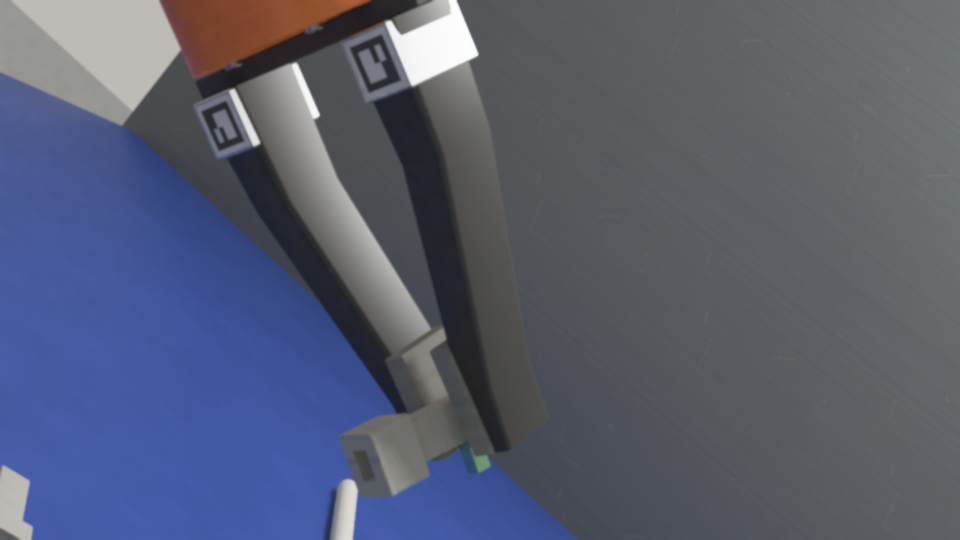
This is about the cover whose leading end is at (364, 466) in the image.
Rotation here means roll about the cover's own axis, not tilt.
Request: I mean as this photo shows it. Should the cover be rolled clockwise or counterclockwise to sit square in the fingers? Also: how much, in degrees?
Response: 0°
